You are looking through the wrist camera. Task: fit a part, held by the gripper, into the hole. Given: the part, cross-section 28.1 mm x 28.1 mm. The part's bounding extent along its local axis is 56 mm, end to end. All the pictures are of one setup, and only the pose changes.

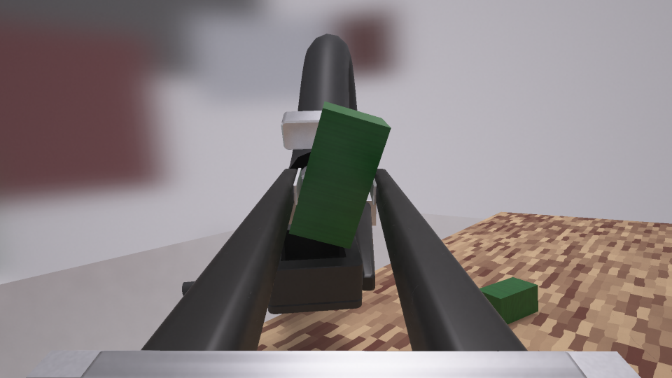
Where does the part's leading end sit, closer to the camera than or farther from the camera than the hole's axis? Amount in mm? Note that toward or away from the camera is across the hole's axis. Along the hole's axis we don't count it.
0 mm
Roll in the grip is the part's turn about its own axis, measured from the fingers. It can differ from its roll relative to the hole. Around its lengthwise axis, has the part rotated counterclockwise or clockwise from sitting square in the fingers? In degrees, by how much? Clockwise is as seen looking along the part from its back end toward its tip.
0°
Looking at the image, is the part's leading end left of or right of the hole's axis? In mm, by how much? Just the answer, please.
4 mm right
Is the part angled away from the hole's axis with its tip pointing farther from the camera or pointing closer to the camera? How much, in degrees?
1° closer

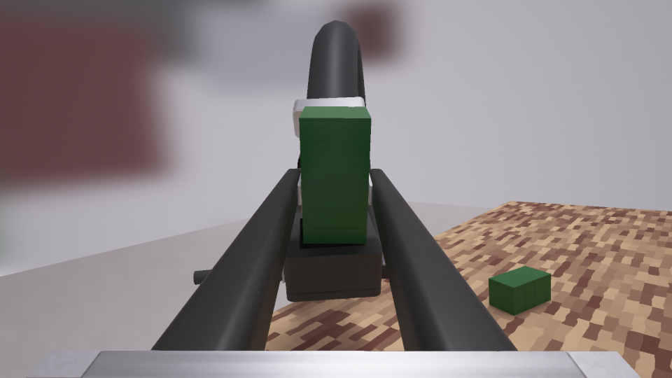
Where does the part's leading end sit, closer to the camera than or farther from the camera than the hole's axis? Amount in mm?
1 mm farther
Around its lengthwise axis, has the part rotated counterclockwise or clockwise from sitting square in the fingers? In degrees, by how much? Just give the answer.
0°
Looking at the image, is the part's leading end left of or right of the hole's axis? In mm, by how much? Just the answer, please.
2 mm right
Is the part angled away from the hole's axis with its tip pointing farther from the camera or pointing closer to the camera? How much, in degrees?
0°
